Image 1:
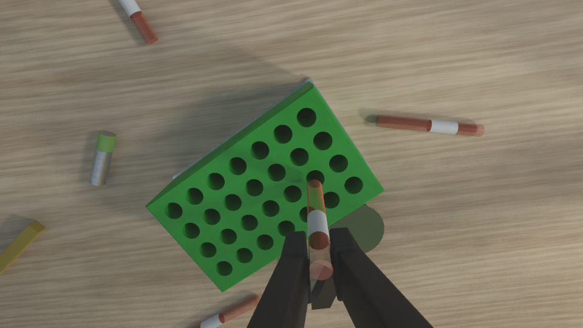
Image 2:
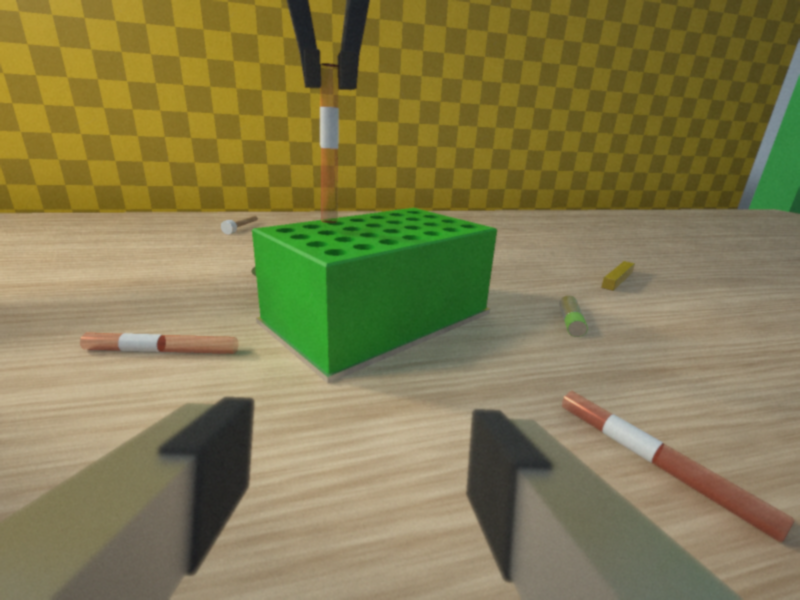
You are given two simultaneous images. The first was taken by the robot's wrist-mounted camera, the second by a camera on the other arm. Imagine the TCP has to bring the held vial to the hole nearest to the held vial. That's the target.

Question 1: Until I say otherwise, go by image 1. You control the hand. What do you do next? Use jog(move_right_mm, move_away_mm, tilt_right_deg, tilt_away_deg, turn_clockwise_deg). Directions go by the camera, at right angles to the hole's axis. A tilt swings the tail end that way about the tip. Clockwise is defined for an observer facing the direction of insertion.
jog(1.7, -2.8, 2, -3, 0)

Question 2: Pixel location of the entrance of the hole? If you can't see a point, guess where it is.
(315, 179)

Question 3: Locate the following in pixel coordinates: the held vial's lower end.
(314, 186)

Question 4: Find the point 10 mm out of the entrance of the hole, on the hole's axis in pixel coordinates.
(316, 183)

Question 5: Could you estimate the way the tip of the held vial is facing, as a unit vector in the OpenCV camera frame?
[0.03, -0.33, 0.94]

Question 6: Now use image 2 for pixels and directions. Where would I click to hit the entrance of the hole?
(327, 232)

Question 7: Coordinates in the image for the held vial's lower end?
(329, 221)

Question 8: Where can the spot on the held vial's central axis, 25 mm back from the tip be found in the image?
(329, 183)

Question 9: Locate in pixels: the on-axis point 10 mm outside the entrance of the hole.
(327, 217)

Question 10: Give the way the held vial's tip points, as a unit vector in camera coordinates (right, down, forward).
[-0.06, 0.94, 0.33]

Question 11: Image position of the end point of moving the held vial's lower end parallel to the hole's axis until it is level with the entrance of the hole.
(329, 231)

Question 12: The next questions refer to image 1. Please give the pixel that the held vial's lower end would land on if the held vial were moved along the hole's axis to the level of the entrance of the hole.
(313, 183)

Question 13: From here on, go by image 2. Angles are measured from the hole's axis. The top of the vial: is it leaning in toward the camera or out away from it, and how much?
Out away from the camera, 3 degrees

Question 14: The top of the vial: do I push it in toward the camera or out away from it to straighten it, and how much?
In toward the camera, 3 degrees

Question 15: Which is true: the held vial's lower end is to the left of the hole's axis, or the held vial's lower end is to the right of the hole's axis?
right
